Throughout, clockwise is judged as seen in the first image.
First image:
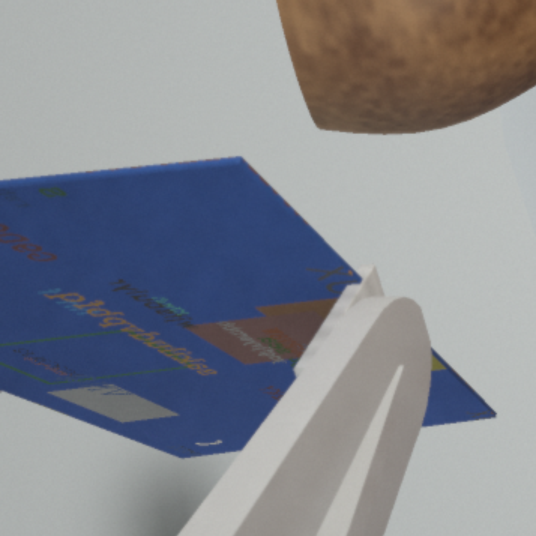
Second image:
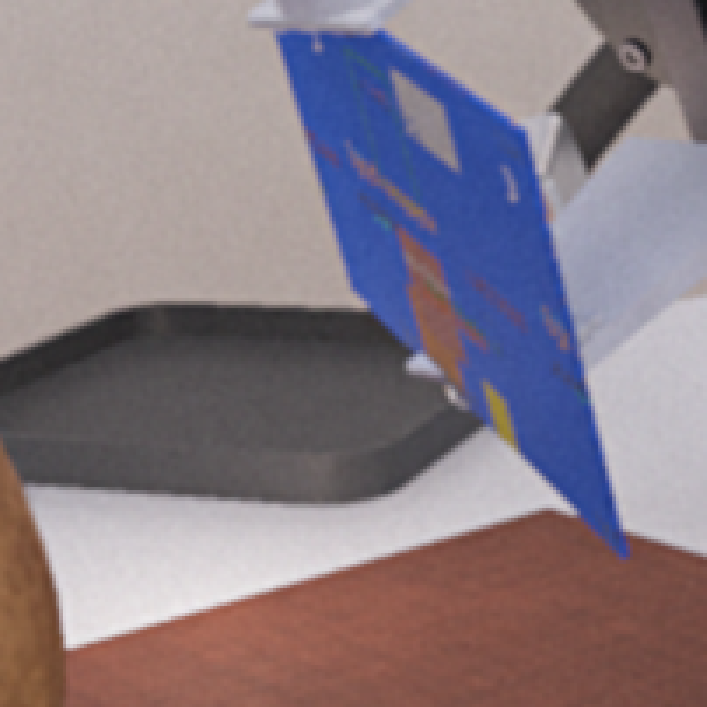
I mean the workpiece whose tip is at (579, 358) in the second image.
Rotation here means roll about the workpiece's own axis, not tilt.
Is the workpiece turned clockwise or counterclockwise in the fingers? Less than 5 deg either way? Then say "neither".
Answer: counterclockwise
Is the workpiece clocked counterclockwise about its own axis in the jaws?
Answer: yes
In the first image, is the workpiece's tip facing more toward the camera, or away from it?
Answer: away
